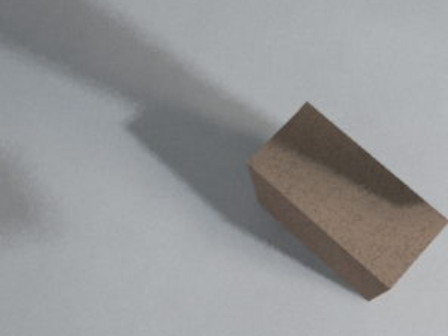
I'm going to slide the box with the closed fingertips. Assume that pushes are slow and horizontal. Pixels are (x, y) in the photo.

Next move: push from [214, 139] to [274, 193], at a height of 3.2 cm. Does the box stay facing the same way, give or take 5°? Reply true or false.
false
